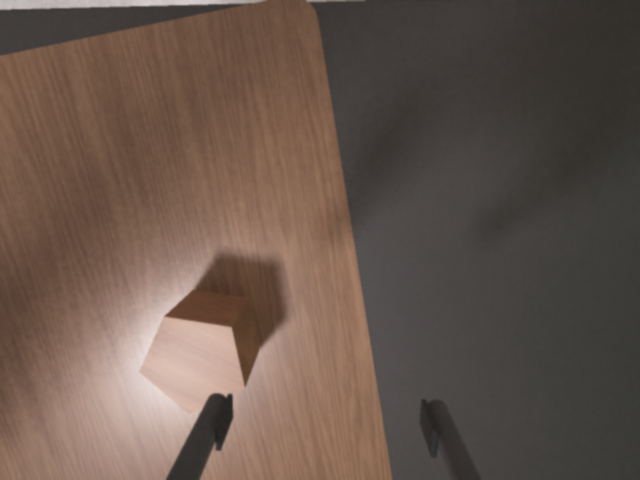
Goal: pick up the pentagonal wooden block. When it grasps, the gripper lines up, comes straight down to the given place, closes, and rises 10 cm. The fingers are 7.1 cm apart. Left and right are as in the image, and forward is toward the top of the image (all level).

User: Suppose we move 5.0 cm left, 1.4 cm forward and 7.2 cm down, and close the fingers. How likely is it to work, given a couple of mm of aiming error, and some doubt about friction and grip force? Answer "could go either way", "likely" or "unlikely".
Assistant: unlikely

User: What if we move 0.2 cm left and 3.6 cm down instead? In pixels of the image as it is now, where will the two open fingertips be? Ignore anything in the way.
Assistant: (248, 357) and (398, 361)

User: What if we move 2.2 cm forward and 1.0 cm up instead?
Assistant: (223, 367) and (430, 373)

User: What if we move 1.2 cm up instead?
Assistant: (224, 426) and (428, 433)
